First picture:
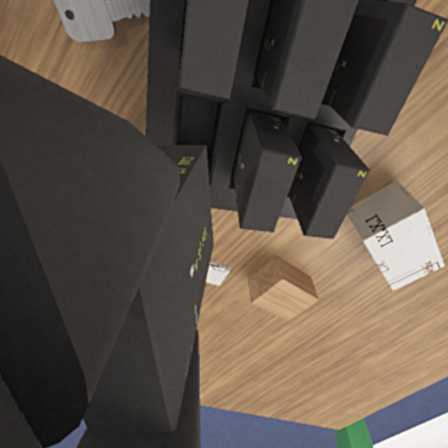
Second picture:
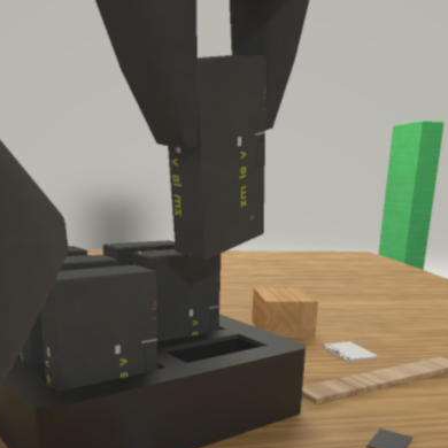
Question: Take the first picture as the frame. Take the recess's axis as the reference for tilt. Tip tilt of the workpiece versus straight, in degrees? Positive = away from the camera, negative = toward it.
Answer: +10°

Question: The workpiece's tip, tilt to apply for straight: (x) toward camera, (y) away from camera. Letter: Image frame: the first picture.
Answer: x

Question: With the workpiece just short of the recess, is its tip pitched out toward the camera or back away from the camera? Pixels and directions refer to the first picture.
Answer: Back away from the camera

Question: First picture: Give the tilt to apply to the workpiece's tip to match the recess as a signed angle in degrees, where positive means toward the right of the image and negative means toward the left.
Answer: -8°

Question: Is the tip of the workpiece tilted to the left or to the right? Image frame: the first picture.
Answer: The tip is tilted to the right.

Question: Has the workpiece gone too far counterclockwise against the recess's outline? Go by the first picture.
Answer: Yes

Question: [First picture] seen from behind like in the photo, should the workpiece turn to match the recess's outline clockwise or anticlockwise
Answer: clockwise

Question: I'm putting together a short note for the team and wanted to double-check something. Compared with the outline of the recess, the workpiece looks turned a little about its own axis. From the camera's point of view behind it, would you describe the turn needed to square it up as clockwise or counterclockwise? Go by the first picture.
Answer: Clockwise

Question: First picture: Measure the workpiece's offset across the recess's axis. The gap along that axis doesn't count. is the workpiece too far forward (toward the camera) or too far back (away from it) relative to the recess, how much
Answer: too far back, 1.4 mm

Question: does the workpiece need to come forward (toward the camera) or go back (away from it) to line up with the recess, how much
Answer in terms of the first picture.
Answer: forward, 1.4 mm
